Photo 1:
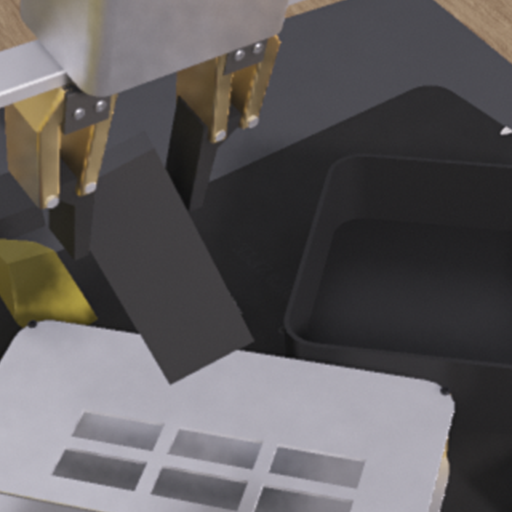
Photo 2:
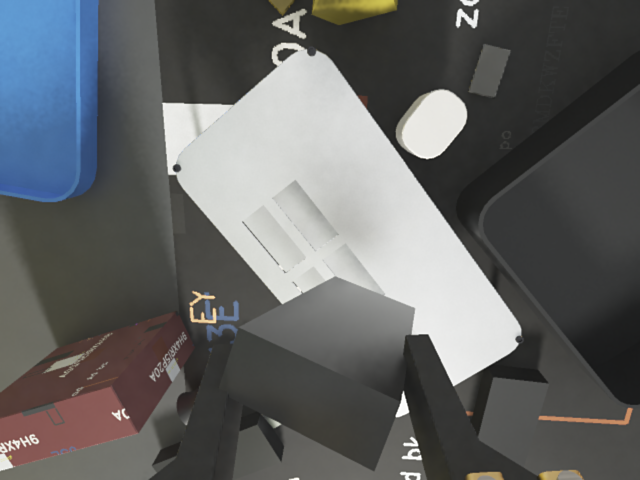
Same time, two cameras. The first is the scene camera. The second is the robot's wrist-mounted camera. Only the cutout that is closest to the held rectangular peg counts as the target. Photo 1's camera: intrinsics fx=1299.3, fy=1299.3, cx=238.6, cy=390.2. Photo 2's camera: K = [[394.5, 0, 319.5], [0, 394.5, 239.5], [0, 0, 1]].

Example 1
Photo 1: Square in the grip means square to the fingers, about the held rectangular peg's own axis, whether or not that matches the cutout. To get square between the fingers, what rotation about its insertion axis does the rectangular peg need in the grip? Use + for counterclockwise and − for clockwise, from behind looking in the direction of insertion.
22°
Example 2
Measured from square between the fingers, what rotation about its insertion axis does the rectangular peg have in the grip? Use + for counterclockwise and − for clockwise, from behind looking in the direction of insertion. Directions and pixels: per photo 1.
-22°
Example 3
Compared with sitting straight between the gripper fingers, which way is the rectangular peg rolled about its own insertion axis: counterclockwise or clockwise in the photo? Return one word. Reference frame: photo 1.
clockwise
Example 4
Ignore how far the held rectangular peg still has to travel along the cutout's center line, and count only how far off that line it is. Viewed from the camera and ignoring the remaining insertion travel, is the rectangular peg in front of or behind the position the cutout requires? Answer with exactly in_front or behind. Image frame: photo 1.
behind
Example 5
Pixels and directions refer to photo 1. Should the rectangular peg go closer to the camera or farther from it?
Closer
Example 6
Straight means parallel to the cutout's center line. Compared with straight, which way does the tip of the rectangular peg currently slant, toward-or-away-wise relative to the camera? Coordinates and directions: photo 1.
Toward the camera
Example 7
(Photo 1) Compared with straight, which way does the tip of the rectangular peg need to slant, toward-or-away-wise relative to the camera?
Away from the camera
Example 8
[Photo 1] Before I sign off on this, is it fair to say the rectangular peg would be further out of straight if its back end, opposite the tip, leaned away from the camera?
Yes
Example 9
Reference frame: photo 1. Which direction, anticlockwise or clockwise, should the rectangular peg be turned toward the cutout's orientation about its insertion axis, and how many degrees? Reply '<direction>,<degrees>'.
clockwise,35
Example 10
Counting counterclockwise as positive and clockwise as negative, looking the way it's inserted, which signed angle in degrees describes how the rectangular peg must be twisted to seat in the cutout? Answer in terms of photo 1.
-35°
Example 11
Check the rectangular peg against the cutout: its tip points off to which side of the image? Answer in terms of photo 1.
Right
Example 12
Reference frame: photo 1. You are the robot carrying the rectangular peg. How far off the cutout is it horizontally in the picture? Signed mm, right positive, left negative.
+1.6 mm
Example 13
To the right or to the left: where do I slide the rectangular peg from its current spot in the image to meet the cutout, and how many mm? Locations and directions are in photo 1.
To the left, 1.6 mm
